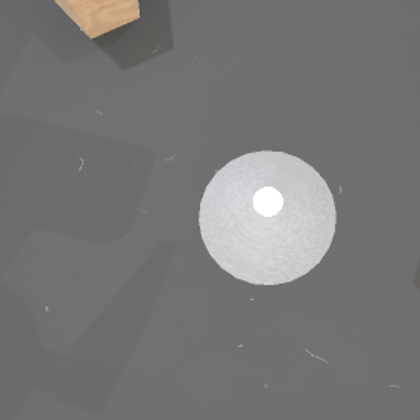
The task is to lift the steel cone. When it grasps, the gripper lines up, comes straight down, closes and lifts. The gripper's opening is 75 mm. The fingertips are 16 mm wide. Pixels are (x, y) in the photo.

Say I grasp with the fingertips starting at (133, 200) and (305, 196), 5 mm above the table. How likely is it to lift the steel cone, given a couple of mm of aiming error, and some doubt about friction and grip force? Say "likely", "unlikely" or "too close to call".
unlikely
